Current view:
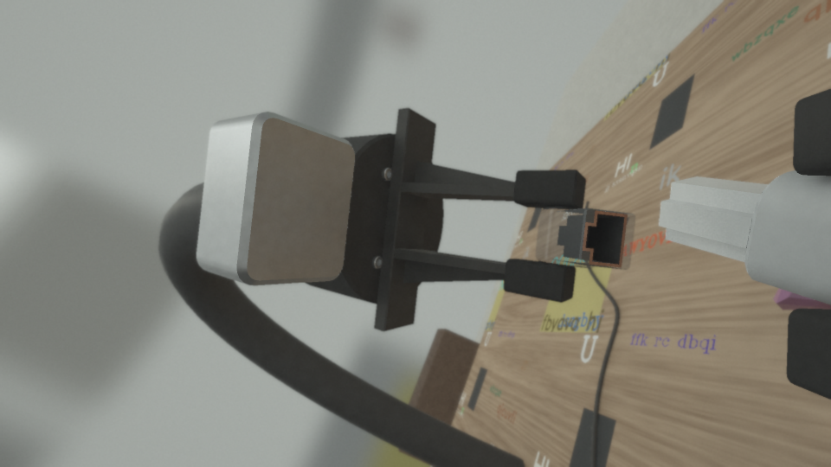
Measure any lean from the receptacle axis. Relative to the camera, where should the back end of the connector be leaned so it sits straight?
Toward the camera
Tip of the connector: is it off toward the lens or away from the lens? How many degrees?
Toward the lens, 15°
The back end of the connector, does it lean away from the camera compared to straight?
Yes
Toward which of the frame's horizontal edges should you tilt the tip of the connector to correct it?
Toward the bottom edge
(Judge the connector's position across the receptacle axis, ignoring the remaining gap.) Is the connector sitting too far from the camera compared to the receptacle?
Yes
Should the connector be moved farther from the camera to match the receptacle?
No
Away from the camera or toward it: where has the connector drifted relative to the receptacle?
Away from it
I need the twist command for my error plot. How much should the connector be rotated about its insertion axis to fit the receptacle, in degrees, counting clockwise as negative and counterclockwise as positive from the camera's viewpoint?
-17°
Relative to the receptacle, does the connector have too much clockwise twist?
No.
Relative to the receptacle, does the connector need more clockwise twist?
Yes.
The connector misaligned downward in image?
No
